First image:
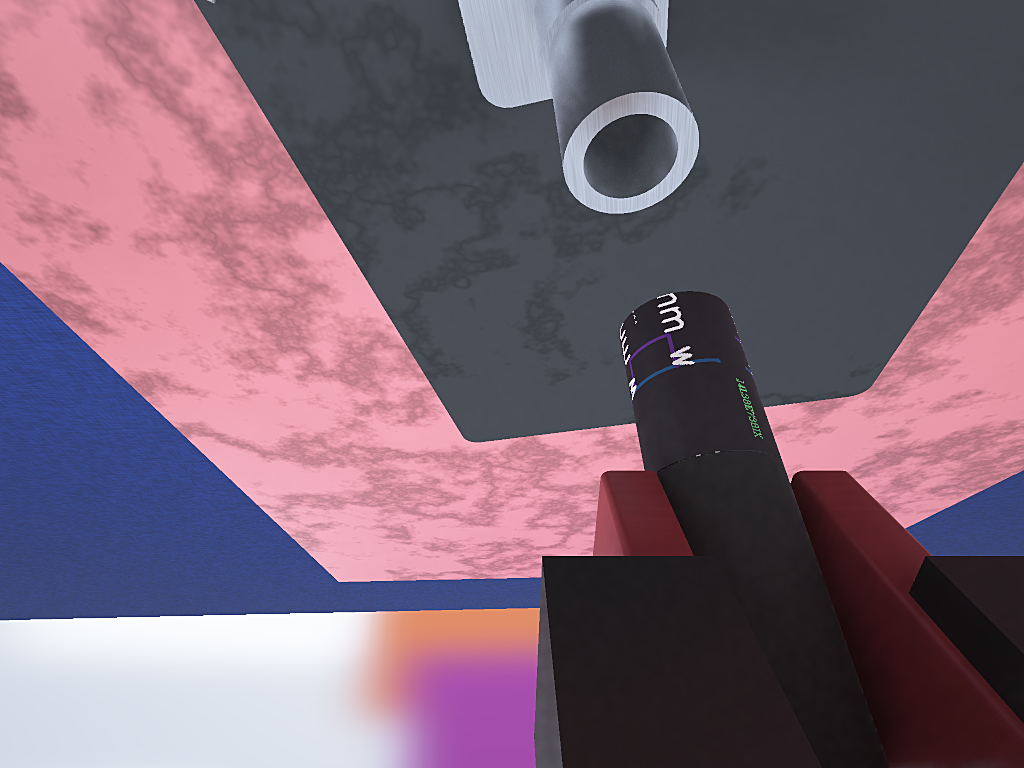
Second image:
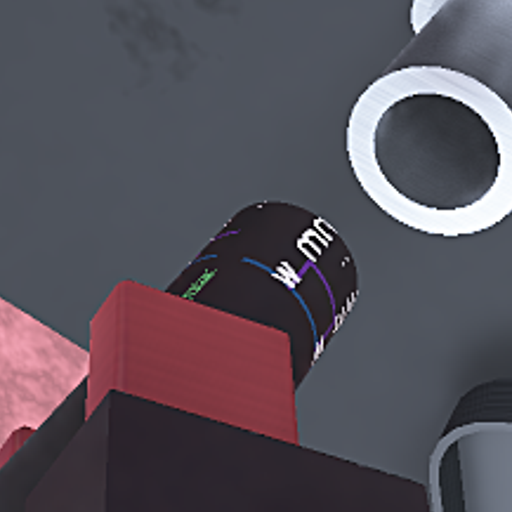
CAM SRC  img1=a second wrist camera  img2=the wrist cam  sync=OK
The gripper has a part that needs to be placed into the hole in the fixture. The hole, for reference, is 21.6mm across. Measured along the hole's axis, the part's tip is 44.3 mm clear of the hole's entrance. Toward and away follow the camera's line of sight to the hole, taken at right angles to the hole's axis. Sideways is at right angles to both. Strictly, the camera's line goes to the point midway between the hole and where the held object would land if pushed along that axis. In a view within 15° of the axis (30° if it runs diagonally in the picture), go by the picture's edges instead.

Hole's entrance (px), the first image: (629, 159)
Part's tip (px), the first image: (673, 326)
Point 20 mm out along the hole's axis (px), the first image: (645, 215)
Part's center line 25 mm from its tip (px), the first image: (703, 440)
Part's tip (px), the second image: (288, 266)
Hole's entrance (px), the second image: (435, 152)
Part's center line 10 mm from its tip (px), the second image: (259, 303)
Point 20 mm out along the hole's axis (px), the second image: (396, 207)
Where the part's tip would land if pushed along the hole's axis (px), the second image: (391, 137)
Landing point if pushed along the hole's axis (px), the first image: (635, 185)

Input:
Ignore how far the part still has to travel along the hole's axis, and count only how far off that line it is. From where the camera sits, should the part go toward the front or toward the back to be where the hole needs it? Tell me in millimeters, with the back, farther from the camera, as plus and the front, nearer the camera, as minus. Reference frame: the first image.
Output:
-8 mm

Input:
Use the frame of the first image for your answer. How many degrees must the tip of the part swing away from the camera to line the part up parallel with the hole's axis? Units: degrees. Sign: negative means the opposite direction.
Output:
0.0
